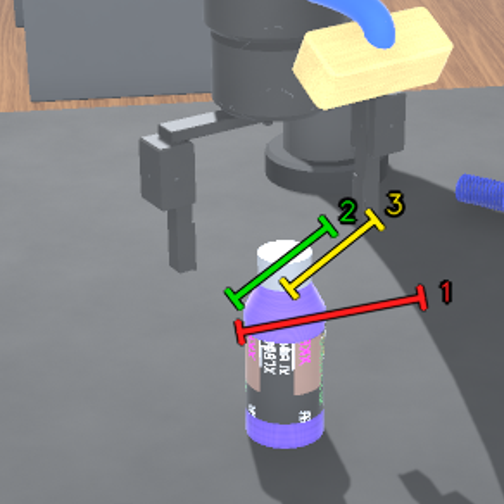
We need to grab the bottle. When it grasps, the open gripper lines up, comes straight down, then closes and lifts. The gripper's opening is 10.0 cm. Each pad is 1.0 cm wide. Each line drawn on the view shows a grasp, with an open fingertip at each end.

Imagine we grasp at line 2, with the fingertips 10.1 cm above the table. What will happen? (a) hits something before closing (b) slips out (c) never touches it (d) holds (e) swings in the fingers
d
